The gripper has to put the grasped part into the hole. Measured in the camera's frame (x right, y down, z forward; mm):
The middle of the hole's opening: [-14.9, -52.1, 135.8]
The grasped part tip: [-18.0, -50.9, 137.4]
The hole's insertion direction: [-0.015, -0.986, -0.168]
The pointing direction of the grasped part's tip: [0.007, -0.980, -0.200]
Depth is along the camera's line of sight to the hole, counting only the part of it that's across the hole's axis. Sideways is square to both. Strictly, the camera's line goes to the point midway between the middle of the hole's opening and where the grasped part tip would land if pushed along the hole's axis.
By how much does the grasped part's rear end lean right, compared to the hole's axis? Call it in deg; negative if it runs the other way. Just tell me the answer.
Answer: -1

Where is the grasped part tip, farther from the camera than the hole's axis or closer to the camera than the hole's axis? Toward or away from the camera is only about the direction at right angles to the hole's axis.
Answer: farther

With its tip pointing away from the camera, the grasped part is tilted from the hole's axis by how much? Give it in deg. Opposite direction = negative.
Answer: -2

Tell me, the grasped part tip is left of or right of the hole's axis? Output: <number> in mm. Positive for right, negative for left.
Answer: -3.0
